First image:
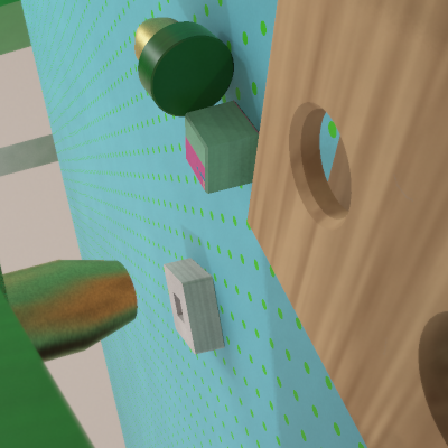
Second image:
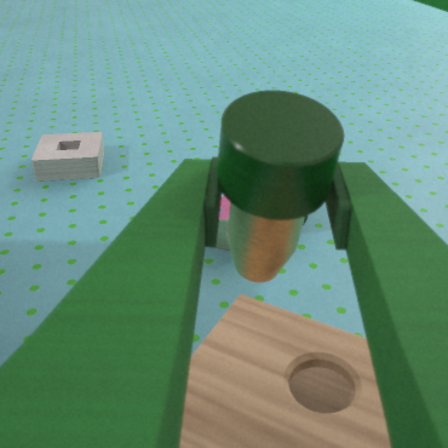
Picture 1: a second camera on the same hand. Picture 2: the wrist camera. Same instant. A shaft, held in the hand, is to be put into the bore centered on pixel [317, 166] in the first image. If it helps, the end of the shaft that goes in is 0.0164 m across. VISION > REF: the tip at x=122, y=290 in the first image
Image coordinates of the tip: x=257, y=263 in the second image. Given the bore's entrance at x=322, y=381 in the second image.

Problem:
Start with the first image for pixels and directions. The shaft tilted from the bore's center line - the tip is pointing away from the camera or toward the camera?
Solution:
Away

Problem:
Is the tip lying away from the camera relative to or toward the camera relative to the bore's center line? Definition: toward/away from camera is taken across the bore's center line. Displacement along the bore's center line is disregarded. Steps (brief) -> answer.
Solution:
The first image: tip at x=122, y=290, bore at x=317, y=166
The second image: tip at x=257, y=263, bore at x=322, y=381
Let g be the gap along the axis, d the offset away from the first image's camera, and s the offset downward in the first image
s ≈ 12.0 mm
In the first image it looks 33.0 mm out along the axis: 0.93 g + 0.38 d - 0.02 s = 33.0
In the second image it looks -18.1 mm across the axis (right is positive): -0.6 d - 0.8 s = -18.1
Solving: g = 30.0 mm, d = 14.2 mm
Answer: Away

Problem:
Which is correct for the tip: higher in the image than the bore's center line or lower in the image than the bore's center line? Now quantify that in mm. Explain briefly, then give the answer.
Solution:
Tip at x=122, y=290, bore at x=317, y=166
Gap along the axis ≈ 30.2 mm
Pushed straight in, it lands at x=300, y=249
Its miss has a component of 75.5 px down in the image
Scale that way ≈ 6.3 px/mm
Offset = 75.5 / 6.3 = 12.0 mm
Answer: Lower, 12.0 mm
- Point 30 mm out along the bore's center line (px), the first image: x=116, y=217
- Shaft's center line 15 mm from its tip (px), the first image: x=41, y=312
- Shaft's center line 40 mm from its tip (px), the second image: x=281, y=131
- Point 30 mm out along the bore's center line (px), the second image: x=332, y=286
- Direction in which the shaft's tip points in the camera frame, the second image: [-0.10, 0.76, 0.64]
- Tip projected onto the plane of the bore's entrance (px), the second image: x=254, y=356
